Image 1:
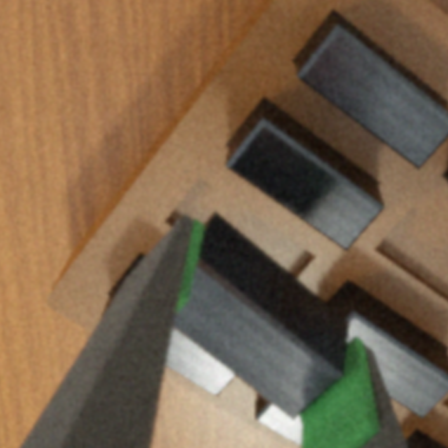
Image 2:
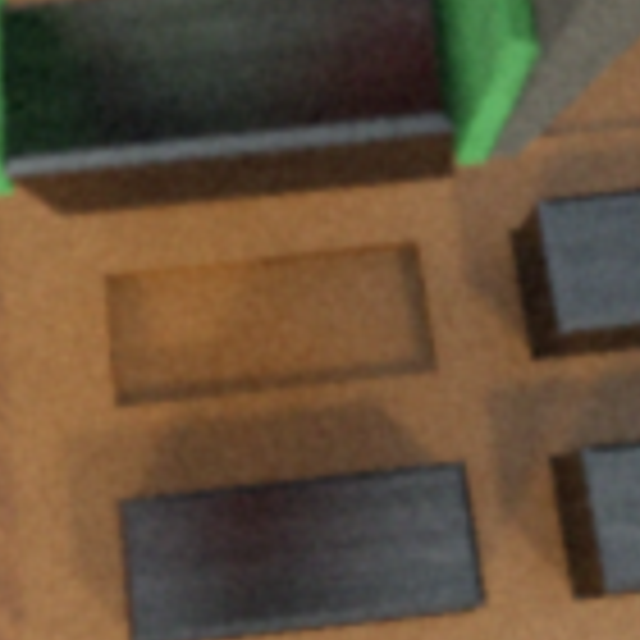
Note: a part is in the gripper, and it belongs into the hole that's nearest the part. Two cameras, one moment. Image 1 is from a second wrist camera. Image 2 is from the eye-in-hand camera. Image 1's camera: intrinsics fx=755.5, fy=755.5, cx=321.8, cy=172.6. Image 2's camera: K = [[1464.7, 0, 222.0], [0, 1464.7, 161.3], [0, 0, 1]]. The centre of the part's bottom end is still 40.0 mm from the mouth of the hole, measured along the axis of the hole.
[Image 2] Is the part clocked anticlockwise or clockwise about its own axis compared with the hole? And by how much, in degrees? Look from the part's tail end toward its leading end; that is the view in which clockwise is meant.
Clockwise, 3 degrees
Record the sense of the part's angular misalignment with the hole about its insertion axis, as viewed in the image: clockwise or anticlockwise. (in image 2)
clockwise
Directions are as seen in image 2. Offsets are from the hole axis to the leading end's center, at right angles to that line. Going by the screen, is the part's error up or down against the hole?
The error is up on the screen.
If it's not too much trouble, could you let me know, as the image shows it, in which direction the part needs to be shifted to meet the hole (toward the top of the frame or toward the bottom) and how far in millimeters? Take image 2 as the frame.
Toward the bottom of the frame, 11.0 mm
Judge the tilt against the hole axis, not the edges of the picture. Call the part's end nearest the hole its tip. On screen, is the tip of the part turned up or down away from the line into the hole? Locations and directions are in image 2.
up
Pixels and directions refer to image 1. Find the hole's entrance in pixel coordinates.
(241, 239)
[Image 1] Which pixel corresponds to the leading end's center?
(262, 287)
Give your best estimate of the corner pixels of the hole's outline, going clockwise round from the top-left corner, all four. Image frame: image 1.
(199, 176), (316, 256), (279, 298), (163, 222)
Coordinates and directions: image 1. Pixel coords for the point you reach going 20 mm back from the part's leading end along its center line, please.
(243, 341)
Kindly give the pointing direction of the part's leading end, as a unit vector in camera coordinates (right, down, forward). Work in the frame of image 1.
[0.09, -0.34, 0.93]
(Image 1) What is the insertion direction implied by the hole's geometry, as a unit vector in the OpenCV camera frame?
[-0.05, -0.37, 0.93]
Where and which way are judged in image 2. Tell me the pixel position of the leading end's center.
(250, 123)
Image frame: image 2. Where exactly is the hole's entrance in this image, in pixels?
(268, 322)
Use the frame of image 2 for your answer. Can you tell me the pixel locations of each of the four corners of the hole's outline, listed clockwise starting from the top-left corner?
(103, 274), (418, 239), (438, 372), (115, 408)
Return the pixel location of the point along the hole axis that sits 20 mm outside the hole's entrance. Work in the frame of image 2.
(269, 286)
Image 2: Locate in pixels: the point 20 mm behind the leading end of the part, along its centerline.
(217, 63)
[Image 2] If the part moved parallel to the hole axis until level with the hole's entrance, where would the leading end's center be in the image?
(254, 231)
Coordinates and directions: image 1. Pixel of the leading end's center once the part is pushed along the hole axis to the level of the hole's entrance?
(265, 207)
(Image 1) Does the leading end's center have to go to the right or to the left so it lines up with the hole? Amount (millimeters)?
Left, 5.7 mm
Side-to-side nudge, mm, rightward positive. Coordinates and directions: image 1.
-5.7 mm
